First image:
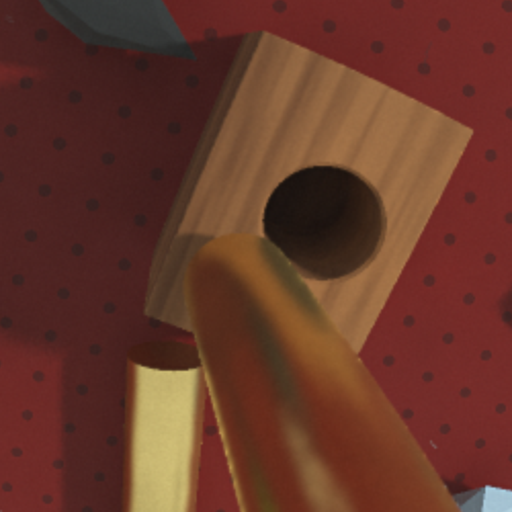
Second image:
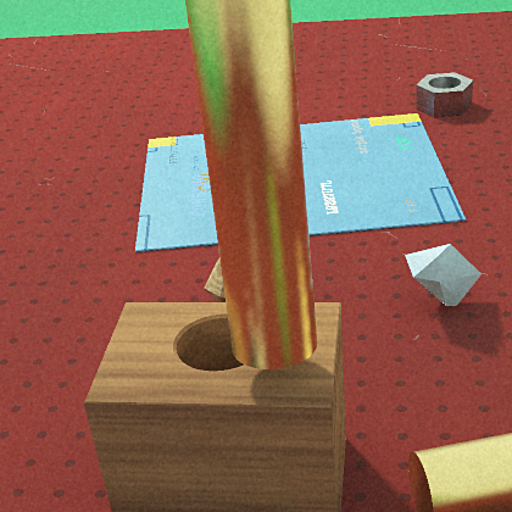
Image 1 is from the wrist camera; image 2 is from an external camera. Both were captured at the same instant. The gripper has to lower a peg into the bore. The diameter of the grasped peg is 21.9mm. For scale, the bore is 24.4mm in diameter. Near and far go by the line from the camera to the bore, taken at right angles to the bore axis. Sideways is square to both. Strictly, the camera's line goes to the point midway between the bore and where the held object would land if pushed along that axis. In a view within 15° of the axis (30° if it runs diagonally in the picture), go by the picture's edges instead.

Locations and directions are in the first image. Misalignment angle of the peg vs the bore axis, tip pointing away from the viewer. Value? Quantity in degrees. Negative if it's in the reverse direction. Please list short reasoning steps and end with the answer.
Tip at (238, 286)
50 mm back along its center line: (289, 391)
If it were straight, that would be at (257, 389)
The difference has a component of 13.4 px away from the viewer
At about 6.41 px/mm, that's 13.4 / 6.41 = 2.1 mm
Its tail end leans asin(2.1 / 50) = 2° that way, so its tip points toward the viewer
So: -2

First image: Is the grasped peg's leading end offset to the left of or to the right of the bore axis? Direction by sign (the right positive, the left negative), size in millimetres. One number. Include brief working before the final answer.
Tip at (238, 286), bore at (323, 224)
Gap along the axis ≈ 7.5 mm
Pushed straight in, it lands at (236, 275)
Its miss has a component of 99.5 px to the left
Scale that way ≈ 4.91 px/mm
Offset = 99.5 / 4.91 = 20.3 mm
So: -20.3

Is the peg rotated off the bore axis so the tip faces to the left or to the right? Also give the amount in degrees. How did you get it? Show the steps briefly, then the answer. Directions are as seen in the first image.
Tip at (238, 286)
50 mm back along its center line: (289, 391)
If it were straight, that would be at (257, 389)
The difference has a component of 28.4 px to the right
At about 7.02 px/mm, that's 28.4 / 7.02 = 4.0 mm
Its tail end leans asin(4.0 / 50) = 5° that way, so its tip points to the left
So: Left, 5°

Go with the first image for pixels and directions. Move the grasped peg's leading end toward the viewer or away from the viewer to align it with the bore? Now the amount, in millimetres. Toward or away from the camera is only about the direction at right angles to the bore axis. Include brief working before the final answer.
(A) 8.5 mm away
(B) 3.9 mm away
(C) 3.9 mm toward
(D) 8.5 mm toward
The first image: tip at (238, 286), bore at (323, 224)
The second image: tip at (274, 345), bore at (220, 341)
Let g be the gap along the axis, d the offset away from the first image's camera, and s the offset to the right in the first image
s ≈ -20.3 mm
In the first image it looks 1.1 mm out along the axis: 0.26 g + 0.94 d + 0.22 s = 1.1
In the second image it looks -3.0 mm out along the axis: 0.81 g + 0.31 d + 0.5 s = -3.0
Solving: g = 7.3 mm, d = 3.9 mm
So: C
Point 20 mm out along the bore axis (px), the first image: (340, 249)
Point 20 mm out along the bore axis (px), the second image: (211, 280)
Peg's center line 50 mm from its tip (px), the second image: (254, 160)
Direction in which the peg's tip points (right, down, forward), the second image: [0.10, 0.85, 0.52]
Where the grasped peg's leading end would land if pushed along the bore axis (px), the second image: (276, 368)
